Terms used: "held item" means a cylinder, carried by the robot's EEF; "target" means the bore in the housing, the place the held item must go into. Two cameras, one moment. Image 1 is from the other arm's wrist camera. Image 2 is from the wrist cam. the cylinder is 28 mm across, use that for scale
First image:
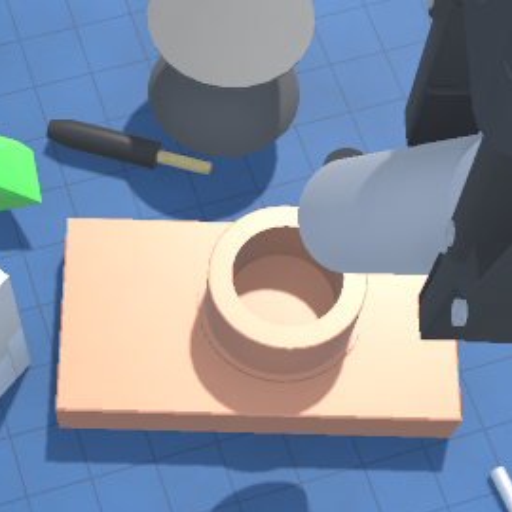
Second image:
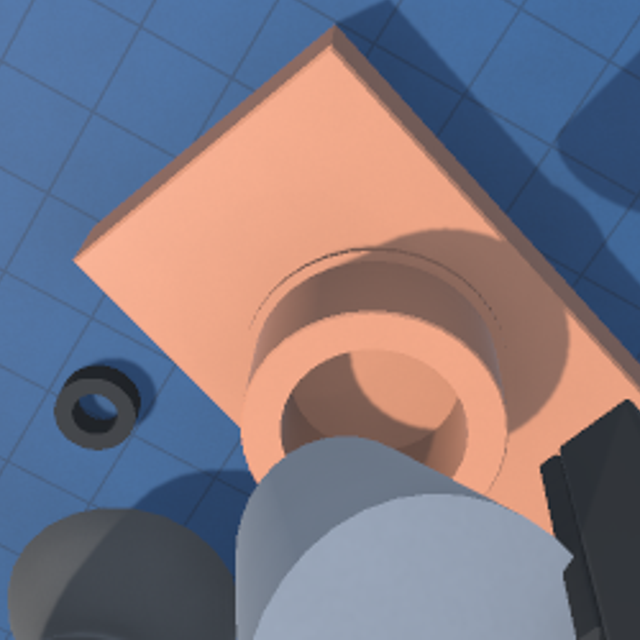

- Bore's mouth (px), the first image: [287, 275]
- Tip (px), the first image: [349, 216]
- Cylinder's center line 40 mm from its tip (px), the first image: [434, 209]
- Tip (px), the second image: [344, 551]
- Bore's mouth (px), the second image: [373, 433]
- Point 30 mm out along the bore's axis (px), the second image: [371, 564]
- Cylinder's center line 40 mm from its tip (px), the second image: [386, 622]
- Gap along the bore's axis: 40.6 mm
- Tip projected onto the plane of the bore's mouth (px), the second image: [353, 374]
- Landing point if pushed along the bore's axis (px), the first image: [325, 291]
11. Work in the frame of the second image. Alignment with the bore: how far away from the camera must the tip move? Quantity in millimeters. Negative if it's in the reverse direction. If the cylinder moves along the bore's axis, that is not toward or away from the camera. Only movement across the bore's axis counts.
11.0
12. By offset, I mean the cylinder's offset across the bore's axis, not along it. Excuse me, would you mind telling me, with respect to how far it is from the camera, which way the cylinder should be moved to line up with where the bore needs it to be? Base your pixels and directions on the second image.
Farther from the camera
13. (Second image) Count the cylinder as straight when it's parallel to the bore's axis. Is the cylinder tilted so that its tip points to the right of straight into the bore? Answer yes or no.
no
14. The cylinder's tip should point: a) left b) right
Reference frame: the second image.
b
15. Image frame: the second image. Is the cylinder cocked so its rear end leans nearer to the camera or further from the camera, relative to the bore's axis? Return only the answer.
Nearer
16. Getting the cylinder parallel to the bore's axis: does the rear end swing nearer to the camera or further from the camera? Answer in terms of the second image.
Further
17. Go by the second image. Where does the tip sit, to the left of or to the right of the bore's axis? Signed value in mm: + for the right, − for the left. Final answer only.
-3.8
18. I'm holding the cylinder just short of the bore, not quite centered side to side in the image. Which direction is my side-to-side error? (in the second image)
Leftward.
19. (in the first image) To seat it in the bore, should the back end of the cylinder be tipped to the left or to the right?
left
